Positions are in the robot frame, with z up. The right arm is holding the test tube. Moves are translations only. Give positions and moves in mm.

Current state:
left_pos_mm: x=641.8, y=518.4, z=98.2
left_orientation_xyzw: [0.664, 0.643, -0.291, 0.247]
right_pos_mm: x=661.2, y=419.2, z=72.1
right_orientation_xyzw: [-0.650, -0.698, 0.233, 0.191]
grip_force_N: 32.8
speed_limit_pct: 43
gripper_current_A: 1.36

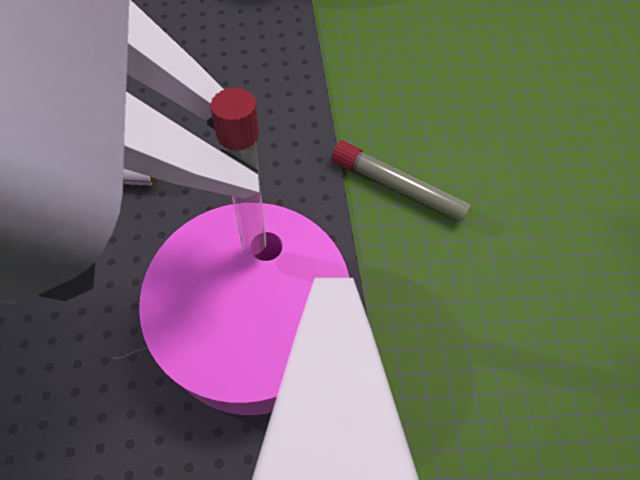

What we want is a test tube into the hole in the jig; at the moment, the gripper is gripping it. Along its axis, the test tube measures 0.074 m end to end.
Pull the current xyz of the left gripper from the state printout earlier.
x=641.8, y=518.4, z=98.2
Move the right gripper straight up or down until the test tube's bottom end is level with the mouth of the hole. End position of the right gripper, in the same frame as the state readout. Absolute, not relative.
x=661.2, y=419.2, z=63.8
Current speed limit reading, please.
43%
